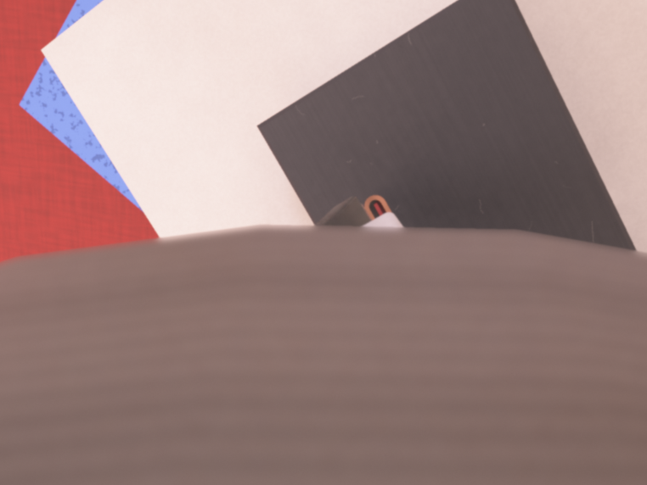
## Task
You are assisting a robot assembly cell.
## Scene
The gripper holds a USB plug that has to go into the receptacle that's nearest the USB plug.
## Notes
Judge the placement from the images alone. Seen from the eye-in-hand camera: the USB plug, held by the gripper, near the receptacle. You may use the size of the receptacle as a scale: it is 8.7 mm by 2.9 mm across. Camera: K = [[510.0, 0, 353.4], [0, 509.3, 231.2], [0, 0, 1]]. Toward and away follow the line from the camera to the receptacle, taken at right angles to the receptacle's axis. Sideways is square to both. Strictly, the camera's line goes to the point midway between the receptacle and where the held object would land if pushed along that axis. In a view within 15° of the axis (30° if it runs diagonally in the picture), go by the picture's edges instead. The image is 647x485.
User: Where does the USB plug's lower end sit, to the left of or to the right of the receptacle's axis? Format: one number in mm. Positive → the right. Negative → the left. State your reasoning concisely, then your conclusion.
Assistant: Tip at (365, 220), receptacle at (382, 218)
Gap along the axis ≈ 6.6 mm
Pushed straight in, it lands at (370, 213)
Its miss has a component of 12.3 px to the left
Scale that way ≈ 4.69 px/mm
Offset = 12.3 / 4.69 = 2.6 mm
Answer: -2.6
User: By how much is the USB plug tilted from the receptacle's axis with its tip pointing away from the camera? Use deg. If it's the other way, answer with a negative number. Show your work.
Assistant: If it were straight, the USB plug would be seen about 16° from end-on
It's seen about 14° from end-on
Its back end leans 16 - 14 = 2° nearer to the camera, so its tip points further from the camera
Answer: 2
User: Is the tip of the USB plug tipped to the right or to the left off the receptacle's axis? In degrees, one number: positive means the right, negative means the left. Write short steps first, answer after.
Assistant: Tip at (365, 220)
10 mm back along its center line: (358, 232)
If it were straight, that would be at (357, 233)
The difference has a component of 0.3 px to the right
At about 5.48 px/mm, that's 0.3 / 5.48 = 0.1 mm
Its back end leans asin(0.1 / 10) = 1° that way, so its tip points to the left
Answer: -1
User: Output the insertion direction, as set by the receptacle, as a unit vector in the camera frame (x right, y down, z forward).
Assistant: [0.18, -0.26, 0.95]
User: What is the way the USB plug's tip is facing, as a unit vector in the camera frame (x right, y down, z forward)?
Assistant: [0.16, -0.23, 0.96]
